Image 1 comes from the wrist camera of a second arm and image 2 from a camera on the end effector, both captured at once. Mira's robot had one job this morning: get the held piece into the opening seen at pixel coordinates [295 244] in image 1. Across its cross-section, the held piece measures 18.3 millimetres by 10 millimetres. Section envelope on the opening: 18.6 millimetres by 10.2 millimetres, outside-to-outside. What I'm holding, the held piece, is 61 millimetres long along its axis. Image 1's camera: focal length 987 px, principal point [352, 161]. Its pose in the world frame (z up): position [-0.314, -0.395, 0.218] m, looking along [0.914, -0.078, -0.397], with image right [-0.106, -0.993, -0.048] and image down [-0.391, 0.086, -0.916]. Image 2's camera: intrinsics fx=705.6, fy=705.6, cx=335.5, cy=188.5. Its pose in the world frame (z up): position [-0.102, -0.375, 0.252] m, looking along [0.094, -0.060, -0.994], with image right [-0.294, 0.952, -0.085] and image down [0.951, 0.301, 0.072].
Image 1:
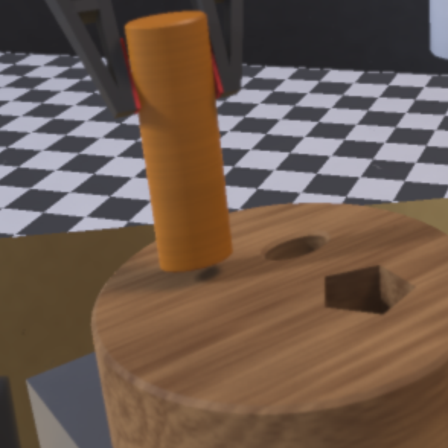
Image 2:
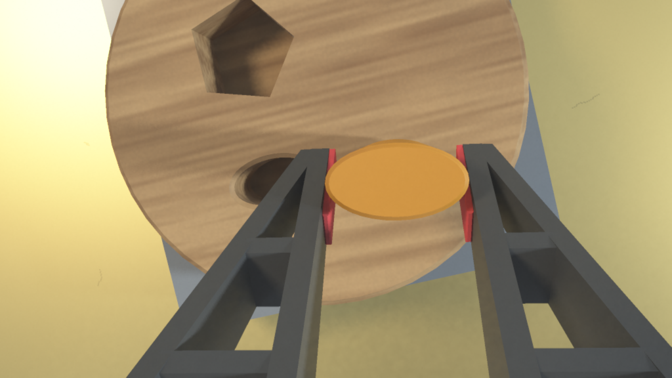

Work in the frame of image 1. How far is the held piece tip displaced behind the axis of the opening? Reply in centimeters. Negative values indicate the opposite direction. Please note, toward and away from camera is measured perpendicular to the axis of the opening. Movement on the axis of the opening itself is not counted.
-1.1
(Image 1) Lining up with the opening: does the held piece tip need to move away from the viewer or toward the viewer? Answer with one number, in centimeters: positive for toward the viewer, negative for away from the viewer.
-1.1
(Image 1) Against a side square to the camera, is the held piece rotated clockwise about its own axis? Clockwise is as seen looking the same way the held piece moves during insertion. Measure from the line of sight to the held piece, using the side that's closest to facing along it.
no
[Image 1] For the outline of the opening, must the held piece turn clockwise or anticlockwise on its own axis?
anticlockwise
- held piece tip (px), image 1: [197, 260]
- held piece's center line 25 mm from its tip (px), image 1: [185, 167]
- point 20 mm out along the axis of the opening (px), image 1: [290, 175]
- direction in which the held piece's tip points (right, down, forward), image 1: [0.05, 0.92, 0.39]
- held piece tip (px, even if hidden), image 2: [395, 162]
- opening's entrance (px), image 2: [273, 181]
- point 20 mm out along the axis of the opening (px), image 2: [255, 187]
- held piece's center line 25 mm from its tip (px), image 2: [396, 168]
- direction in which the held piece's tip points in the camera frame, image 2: [0.08, -0.08, 0.99]
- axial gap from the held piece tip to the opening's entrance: 0.5 cm
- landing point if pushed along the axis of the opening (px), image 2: [395, 161]
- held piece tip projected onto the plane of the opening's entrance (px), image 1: [199, 277]
